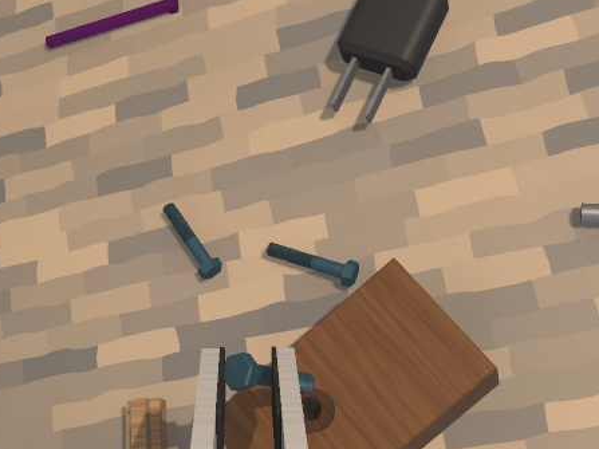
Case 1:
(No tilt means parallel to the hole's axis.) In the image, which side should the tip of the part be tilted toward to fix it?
Left
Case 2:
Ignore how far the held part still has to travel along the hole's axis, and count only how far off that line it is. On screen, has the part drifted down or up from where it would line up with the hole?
Up
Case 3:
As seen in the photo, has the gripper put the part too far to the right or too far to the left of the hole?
It has put it too far to the right.
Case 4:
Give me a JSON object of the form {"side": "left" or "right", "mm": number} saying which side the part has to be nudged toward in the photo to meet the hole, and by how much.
{"side": "left", "mm": 1.2}
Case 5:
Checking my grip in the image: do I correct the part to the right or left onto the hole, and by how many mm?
Left, 1.2 mm
